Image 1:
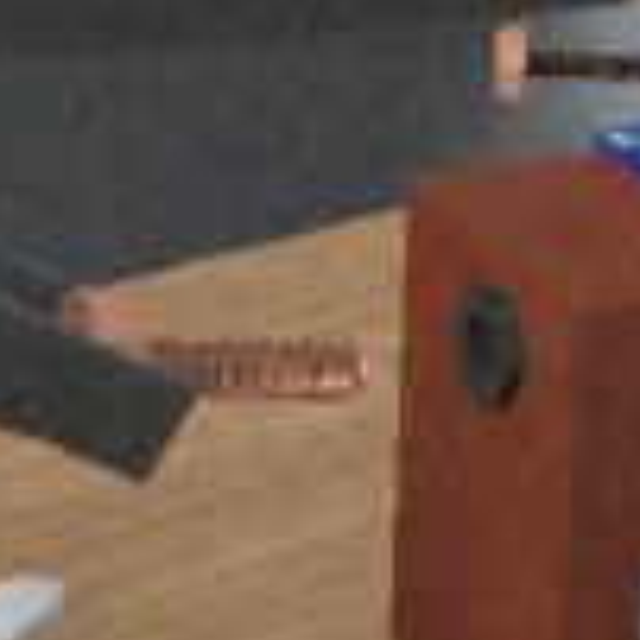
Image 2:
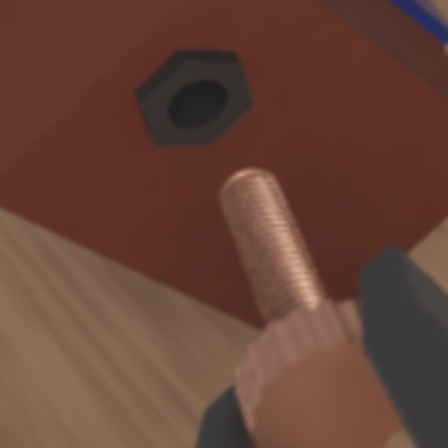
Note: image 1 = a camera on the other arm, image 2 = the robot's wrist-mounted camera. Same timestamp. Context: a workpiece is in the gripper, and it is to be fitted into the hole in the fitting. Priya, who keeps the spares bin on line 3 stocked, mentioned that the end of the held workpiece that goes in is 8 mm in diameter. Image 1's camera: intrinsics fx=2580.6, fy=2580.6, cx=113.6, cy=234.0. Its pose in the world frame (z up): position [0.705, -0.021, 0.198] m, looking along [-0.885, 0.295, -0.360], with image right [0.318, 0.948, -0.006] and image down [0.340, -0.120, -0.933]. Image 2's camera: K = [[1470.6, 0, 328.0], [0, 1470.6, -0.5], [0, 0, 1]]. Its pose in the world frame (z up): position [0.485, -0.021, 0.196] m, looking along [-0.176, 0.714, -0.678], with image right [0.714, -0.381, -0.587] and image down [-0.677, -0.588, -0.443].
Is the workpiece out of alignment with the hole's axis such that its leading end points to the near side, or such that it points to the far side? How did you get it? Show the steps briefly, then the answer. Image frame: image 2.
If it were straight, the workpiece would be seen about 49° from end-on
It's seen about 40° from end-on
Its tail end leans 49 - 40 = 9° to the near side, so its leading end points to the far side
So: far side
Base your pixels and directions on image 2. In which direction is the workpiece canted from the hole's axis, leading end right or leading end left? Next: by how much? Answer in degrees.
3° right
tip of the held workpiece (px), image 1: (352, 371)
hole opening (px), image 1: (479, 347)
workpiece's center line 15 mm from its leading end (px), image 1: (246, 369)
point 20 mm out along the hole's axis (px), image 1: (338, 368)
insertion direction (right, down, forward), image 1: [0.95, -0.12, 0.30]
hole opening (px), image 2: (198, 104)
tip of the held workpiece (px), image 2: (248, 192)
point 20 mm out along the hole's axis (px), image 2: (247, 204)
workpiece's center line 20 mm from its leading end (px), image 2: (290, 295)
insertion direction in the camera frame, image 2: [-0.38, -0.59, 0.71]
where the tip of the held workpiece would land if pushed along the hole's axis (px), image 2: (203, 102)
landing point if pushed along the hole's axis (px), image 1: (481, 352)
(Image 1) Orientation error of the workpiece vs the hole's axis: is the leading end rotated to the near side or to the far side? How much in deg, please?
5° to the far side
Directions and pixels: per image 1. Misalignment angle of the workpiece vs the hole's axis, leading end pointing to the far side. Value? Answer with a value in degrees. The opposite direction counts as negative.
5
